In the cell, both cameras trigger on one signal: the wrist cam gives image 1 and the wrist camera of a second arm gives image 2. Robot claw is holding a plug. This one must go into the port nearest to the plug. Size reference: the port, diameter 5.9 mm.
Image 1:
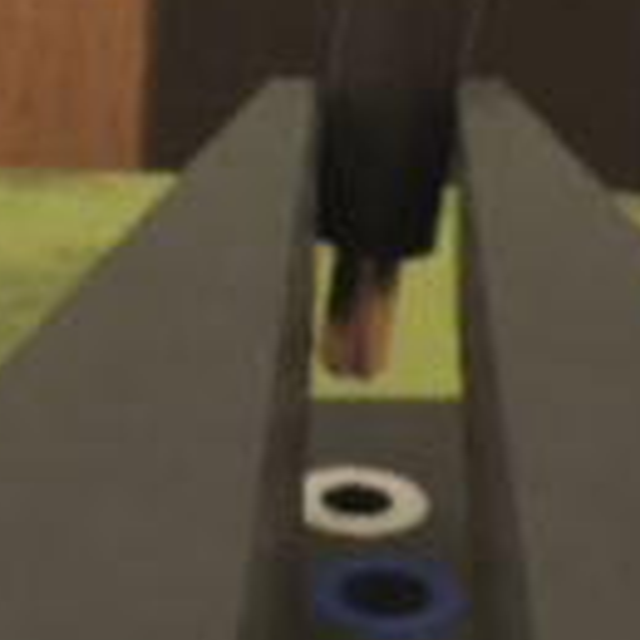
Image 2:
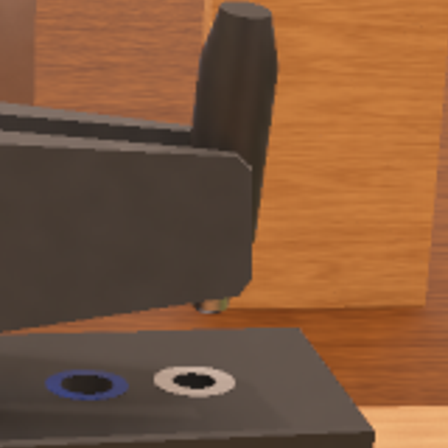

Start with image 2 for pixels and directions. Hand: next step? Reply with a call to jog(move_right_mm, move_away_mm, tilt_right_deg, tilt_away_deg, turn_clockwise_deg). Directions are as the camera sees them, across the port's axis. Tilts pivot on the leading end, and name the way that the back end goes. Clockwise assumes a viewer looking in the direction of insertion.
jog(-1.4, -1.4, -4, 5, 0)
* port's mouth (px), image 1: (356, 500)
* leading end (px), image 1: (349, 372)
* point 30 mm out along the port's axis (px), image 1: (383, 137)
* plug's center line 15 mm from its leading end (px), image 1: (379, 189)
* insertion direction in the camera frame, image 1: [-0.07, 0.97, 0.24]
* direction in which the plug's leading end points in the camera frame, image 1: [-0.16, 0.97, 0.18]
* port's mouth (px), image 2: (194, 381)
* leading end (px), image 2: (208, 308)
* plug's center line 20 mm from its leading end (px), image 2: (225, 170)
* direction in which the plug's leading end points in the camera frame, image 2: [-0.18, 0.87, 0.45]
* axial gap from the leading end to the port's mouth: 10.2 mm
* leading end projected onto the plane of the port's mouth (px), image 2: (204, 377)
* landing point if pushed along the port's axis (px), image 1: (340, 491)
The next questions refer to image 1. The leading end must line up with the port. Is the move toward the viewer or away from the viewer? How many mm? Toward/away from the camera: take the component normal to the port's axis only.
1.4 mm toward
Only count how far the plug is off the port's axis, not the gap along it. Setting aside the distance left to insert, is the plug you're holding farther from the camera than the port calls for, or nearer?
Farther
